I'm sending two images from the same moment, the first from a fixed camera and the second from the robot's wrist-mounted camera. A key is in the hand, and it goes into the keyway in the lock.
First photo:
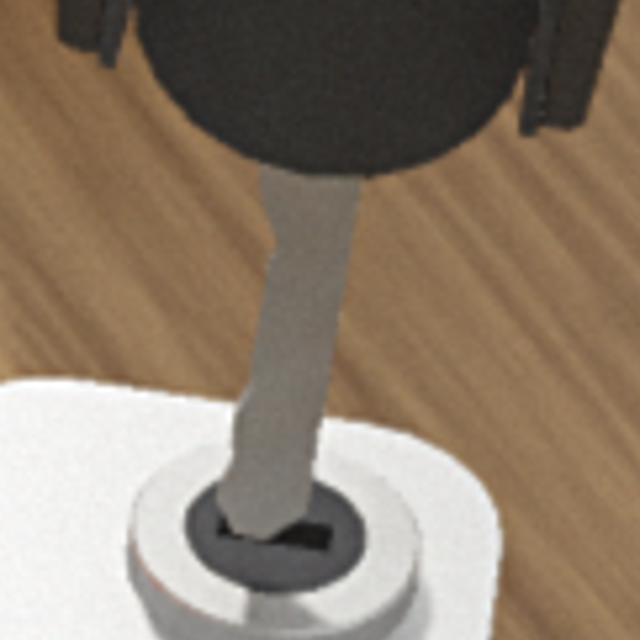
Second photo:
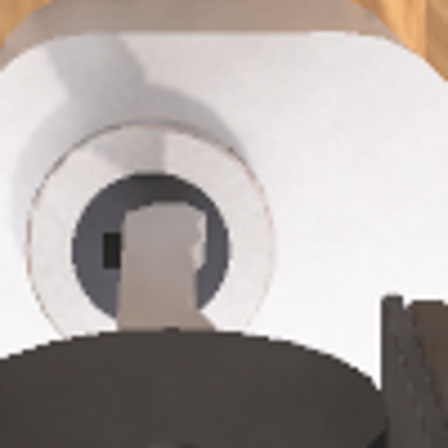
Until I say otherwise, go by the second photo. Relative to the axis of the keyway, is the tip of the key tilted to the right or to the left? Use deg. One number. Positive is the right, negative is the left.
+1
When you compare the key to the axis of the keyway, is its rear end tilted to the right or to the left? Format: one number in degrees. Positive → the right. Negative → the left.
-1
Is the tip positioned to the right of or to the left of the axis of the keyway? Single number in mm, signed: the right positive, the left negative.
+2
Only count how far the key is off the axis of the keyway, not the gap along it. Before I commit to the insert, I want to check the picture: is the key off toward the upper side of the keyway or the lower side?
It's off toward the upper side in the picture.
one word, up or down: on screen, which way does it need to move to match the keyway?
down
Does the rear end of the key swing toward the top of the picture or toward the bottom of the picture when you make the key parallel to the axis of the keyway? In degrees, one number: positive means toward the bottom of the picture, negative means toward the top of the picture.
-5
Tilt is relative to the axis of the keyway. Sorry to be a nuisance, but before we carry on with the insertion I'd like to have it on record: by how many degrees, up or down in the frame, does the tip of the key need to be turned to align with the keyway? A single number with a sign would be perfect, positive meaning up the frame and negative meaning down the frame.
-5°
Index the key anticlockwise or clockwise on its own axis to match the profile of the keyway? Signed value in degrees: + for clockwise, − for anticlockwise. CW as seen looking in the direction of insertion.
0
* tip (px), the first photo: (251, 527)
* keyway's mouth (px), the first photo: (275, 531)
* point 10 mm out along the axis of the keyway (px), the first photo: (288, 429)
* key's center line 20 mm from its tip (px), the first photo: (286, 303)
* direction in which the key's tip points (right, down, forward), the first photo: [-0.08, 0.80, 0.60]
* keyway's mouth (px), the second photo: (151, 250)
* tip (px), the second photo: (171, 216)
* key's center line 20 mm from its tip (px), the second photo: (171, 294)
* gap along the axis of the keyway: 3 mm
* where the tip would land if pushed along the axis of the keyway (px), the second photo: (170, 208)
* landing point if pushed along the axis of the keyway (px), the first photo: (247, 561)
